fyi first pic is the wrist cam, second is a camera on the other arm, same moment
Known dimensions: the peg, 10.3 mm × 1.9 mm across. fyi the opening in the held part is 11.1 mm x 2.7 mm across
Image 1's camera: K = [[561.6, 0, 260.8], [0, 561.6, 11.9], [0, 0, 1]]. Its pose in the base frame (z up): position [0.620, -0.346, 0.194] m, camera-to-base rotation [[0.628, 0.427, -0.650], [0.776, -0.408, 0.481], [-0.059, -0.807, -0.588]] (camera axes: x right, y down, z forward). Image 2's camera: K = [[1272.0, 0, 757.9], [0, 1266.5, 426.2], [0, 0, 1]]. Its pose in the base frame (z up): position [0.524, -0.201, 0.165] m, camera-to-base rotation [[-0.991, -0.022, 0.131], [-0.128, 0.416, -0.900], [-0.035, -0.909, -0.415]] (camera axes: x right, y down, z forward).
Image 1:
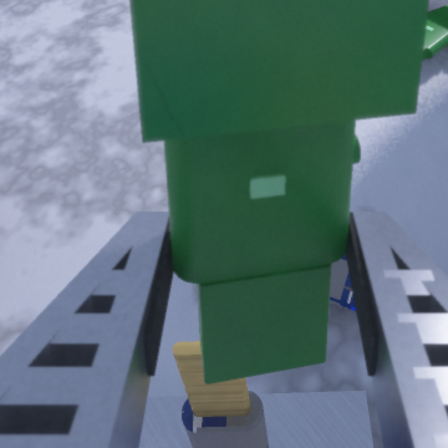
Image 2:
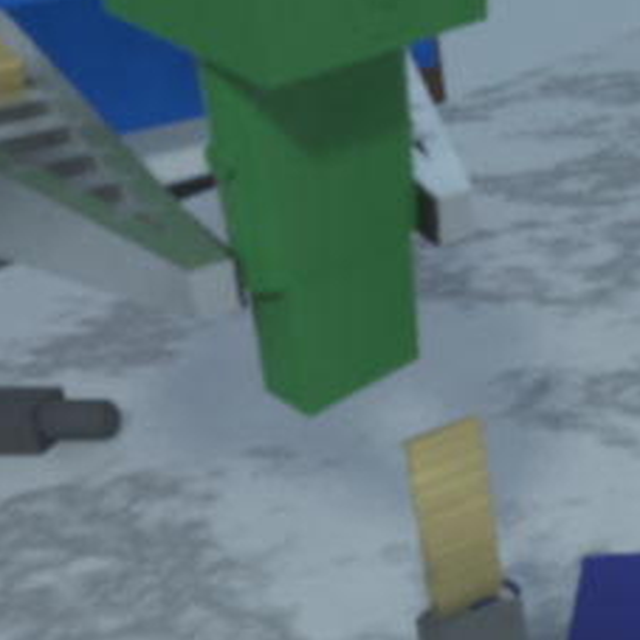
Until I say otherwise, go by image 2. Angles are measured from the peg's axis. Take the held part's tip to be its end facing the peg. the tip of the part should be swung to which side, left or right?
right

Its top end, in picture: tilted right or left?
right

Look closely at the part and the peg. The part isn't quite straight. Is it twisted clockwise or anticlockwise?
anticlockwise

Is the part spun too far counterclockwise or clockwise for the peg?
Counterclockwise

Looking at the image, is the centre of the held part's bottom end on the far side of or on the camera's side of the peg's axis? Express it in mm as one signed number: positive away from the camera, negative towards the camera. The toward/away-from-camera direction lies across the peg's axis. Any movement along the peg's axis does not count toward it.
-0.2

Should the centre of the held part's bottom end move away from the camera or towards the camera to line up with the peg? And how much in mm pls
away, 0.2 mm

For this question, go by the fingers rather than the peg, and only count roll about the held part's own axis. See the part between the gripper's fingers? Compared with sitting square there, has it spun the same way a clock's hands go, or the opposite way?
It has spun the opposite way to a clock's hands, by 10.9°.

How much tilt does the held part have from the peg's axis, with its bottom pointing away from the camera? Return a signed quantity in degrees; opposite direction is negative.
15.1

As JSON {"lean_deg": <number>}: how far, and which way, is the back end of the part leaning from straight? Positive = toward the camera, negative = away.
{"lean_deg": 15.1}

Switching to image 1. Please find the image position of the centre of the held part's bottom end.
x=261, y=348

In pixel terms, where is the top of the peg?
x=206, y=347

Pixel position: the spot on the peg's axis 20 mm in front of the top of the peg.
x=188, y=277

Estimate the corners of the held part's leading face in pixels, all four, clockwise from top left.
x=199, y=333, x=311, y=314, x=327, y=363, x=204, y=386

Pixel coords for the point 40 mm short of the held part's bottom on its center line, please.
x=261, y=86

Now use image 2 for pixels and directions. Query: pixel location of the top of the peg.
x=442, y=429

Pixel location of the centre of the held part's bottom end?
x=344, y=374

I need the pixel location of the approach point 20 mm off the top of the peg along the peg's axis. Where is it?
x=417, y=269

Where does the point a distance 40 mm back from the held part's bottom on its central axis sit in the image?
x=305, y=34

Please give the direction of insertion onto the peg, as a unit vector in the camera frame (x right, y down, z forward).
[0.03, 0.91, 0.42]

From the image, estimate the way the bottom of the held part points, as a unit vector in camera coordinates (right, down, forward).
[-0.10, 0.79, 0.61]

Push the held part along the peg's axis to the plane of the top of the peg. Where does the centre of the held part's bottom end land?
x=357, y=443

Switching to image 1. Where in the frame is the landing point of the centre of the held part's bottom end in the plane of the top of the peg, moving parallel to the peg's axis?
x=265, y=375

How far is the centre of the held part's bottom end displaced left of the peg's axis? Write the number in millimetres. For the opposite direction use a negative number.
-7.7
